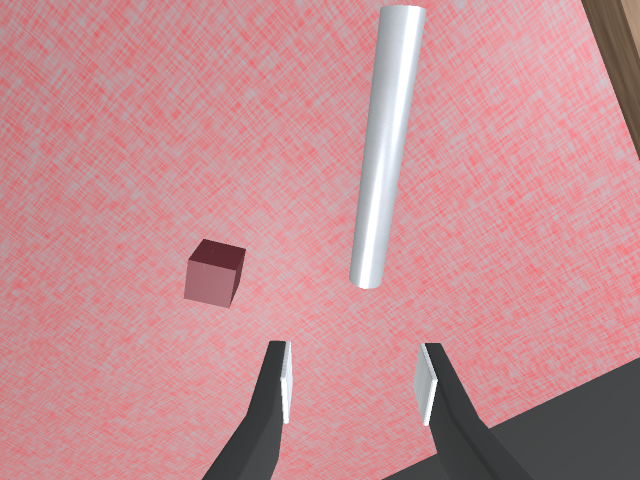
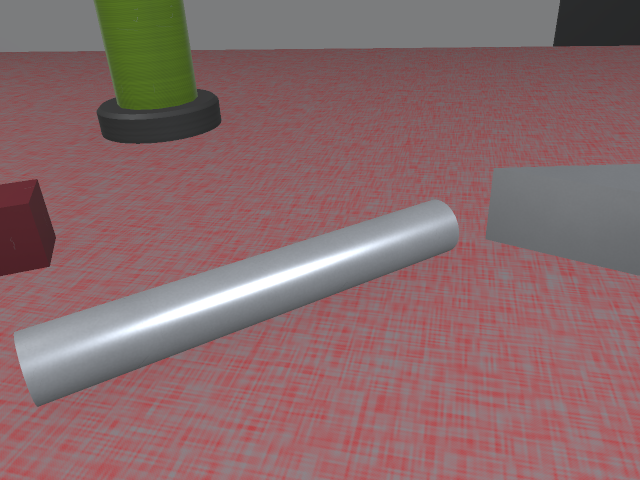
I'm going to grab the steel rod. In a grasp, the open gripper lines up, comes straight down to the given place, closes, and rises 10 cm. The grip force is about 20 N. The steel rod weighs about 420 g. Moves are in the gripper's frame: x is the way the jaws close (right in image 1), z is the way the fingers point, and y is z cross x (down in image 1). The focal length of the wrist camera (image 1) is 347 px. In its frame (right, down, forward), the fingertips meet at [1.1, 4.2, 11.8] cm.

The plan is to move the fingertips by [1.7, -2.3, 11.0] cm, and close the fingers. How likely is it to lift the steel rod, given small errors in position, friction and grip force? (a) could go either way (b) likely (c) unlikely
b
